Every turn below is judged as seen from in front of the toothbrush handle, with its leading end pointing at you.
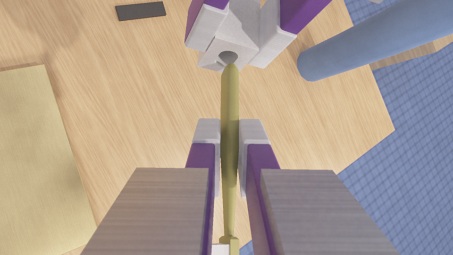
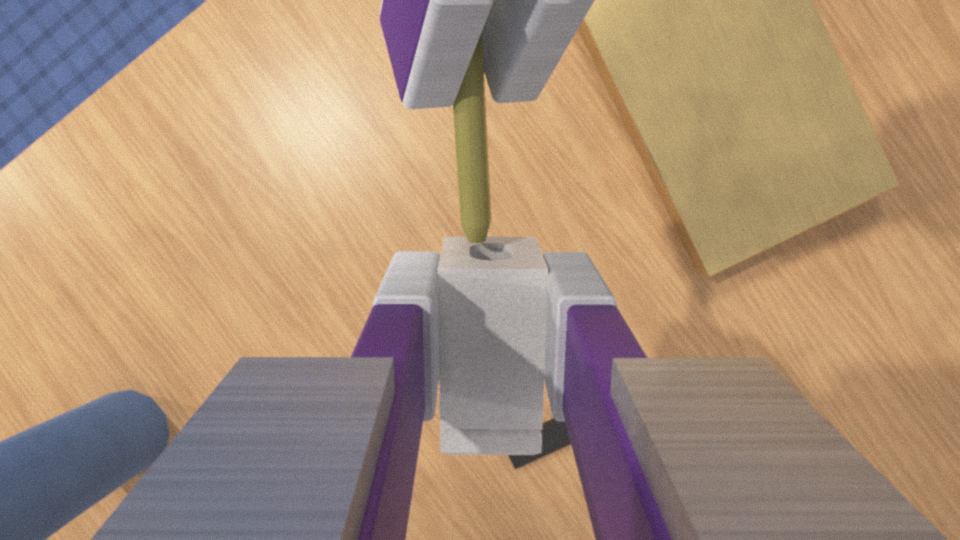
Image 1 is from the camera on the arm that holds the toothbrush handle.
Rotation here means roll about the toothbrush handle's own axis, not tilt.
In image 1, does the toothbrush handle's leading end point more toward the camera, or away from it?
away

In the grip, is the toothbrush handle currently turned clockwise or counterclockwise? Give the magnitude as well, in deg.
25° counterclockwise

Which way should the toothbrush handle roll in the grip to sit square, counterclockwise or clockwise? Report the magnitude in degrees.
25° clockwise
